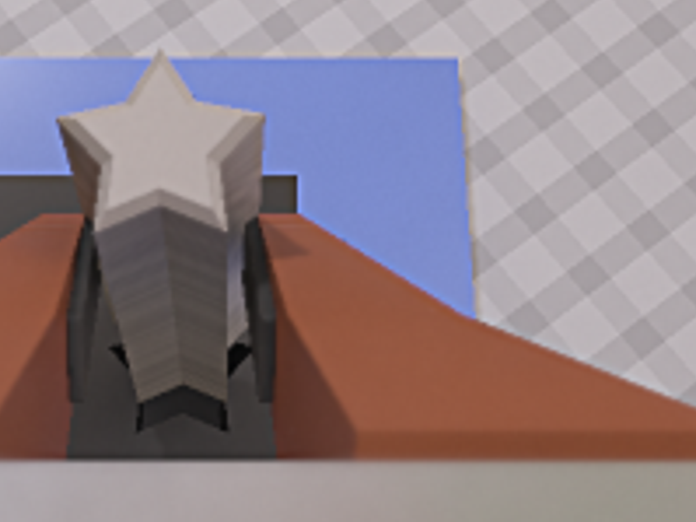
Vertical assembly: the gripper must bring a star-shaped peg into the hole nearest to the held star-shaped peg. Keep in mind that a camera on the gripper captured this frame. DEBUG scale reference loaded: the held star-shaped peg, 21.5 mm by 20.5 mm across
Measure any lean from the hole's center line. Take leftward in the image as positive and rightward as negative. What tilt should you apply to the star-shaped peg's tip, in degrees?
2°
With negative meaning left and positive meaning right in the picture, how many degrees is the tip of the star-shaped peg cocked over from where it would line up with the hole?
2°
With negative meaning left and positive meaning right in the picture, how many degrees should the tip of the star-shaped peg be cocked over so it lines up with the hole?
-2°
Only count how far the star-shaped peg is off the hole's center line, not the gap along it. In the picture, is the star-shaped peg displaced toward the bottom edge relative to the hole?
No
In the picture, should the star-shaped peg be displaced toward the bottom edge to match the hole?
Yes
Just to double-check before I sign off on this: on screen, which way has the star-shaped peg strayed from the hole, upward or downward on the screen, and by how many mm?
Upward, 1.9 mm
